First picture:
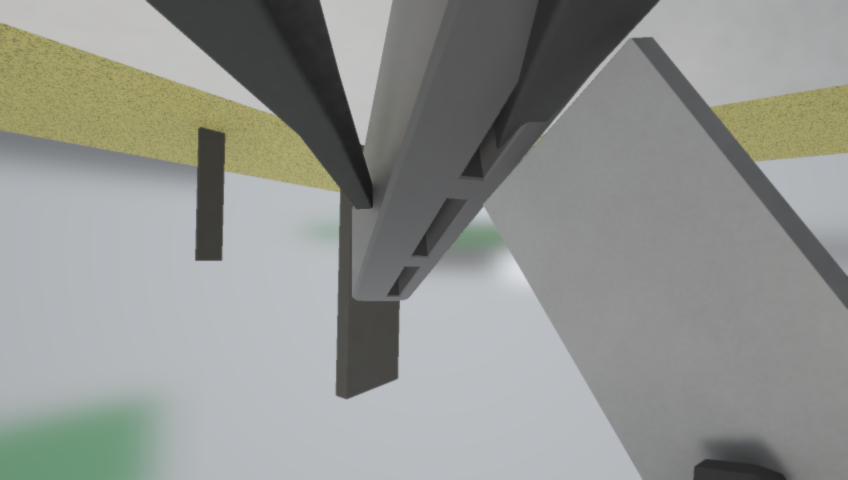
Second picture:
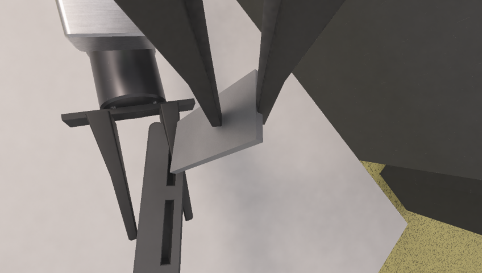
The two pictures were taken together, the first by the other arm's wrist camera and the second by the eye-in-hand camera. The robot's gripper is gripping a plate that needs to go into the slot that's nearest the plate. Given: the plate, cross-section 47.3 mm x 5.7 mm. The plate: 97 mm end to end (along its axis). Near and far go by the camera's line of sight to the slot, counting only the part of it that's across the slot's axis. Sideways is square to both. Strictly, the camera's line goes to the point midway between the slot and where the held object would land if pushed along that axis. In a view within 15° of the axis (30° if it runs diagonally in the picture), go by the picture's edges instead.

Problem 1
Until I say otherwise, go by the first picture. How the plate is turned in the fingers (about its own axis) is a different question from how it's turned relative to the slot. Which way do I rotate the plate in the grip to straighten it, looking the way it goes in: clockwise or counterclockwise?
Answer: counterclockwise

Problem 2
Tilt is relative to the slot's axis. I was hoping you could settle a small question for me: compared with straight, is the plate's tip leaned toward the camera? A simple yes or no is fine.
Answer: Yes

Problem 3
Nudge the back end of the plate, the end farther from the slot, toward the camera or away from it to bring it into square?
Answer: Toward the camera

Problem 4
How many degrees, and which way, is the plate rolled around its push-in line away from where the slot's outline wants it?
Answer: 4.8° clockwise.

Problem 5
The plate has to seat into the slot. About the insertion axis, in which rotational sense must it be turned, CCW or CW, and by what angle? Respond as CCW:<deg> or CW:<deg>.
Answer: CCW:4.8

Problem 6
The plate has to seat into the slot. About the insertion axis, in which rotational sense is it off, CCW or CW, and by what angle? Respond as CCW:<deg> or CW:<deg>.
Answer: CW:4.8

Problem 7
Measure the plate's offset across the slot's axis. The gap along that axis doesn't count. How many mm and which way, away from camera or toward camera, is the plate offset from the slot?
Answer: 4.9 mm toward the camera.

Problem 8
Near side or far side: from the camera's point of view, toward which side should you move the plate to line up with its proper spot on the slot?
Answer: Far side

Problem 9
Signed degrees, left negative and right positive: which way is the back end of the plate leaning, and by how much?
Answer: +18.7°

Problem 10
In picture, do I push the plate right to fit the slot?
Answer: No

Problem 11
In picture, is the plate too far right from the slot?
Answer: Yes

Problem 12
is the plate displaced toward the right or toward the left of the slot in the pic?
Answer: toward the right
